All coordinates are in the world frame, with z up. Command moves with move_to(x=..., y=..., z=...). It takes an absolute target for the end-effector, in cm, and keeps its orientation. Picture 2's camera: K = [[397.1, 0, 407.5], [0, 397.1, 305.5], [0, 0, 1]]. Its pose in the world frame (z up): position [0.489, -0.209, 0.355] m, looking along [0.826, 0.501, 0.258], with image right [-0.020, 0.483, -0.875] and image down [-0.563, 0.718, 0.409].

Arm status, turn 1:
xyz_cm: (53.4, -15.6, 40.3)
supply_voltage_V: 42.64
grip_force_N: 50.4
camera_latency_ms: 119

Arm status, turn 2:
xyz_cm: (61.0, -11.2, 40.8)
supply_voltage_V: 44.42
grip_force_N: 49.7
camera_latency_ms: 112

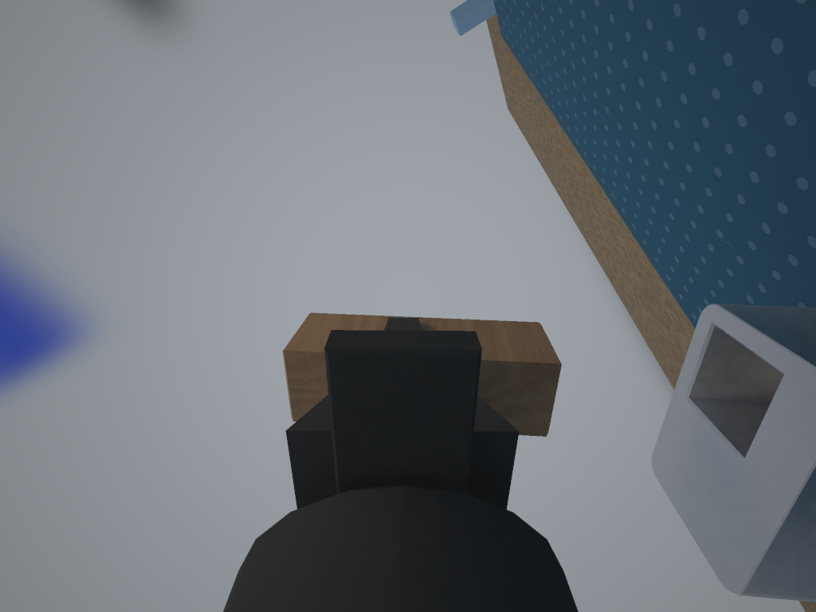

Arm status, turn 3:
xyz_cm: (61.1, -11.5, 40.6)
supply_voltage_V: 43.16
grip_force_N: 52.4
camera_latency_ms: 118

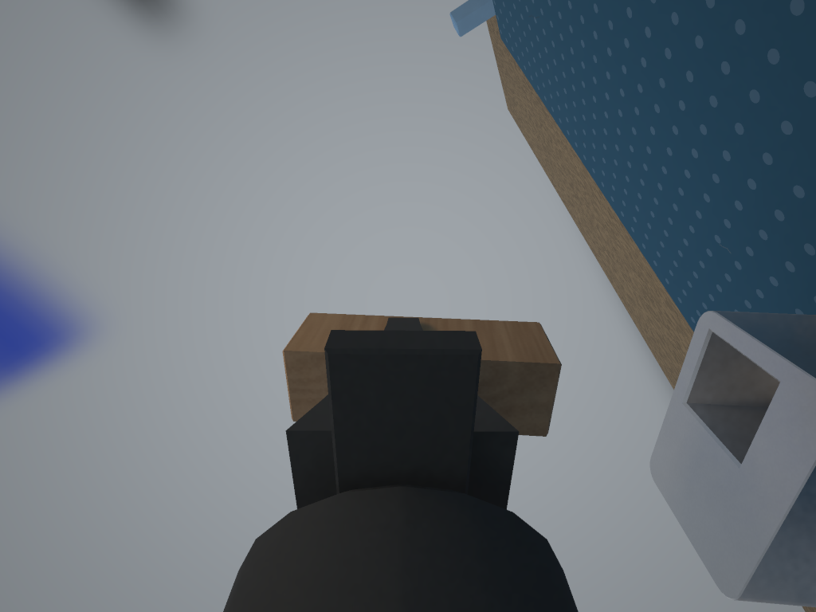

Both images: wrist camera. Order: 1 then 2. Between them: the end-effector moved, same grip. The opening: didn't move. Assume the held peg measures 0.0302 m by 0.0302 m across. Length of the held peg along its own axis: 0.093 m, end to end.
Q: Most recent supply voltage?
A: 43.16 V
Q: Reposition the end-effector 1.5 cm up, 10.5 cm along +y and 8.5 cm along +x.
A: move_to(x=69.6, y=-1.0, z=42.1)
